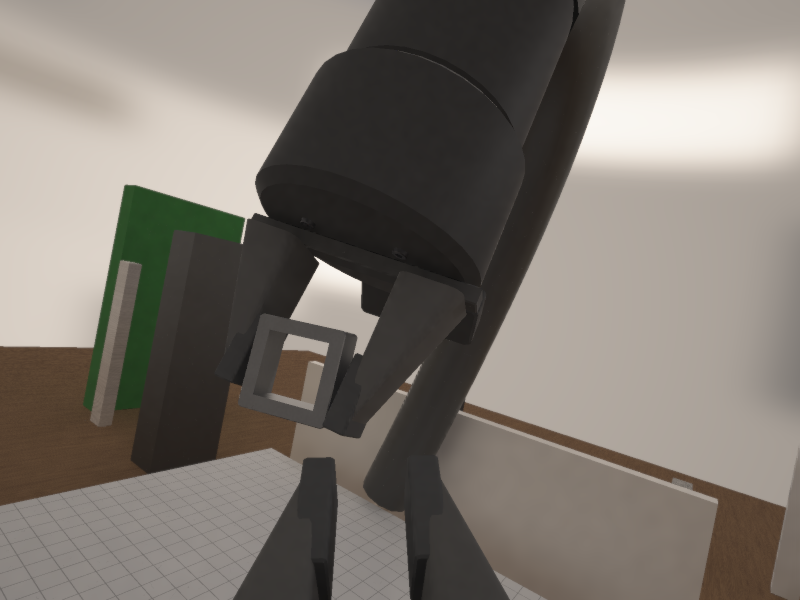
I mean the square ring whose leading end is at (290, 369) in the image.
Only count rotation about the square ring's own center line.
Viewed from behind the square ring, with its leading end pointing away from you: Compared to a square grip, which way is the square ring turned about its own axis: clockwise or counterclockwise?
clockwise

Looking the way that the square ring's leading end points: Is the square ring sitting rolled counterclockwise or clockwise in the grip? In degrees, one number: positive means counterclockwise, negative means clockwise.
-9

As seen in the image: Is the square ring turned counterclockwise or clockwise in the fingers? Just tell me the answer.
counterclockwise
